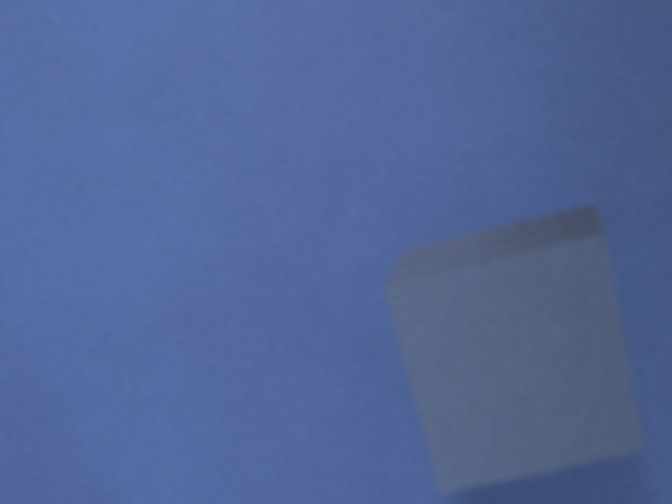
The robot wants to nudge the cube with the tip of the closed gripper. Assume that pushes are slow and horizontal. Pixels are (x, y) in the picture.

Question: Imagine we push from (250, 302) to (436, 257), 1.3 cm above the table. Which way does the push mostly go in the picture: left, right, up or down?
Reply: right

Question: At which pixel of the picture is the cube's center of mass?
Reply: (519, 345)

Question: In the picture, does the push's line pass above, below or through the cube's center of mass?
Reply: Above it

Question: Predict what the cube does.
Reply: It slides, and turns clockwise by about 25° (seen from above).
